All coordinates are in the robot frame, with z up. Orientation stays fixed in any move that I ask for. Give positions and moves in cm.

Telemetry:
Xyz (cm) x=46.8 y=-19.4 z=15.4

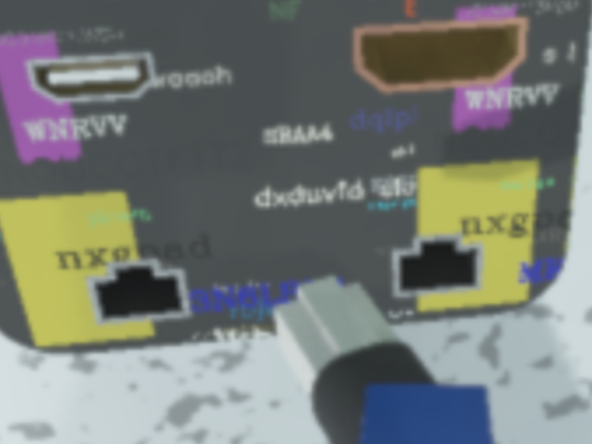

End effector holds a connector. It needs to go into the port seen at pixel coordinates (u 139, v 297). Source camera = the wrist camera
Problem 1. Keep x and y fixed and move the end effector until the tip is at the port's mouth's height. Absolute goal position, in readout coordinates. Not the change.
x=46.8 y=-19.4 z=13.2
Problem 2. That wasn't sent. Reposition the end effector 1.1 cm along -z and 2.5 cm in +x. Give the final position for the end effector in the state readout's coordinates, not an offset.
x=49.3 y=-19.4 z=14.3
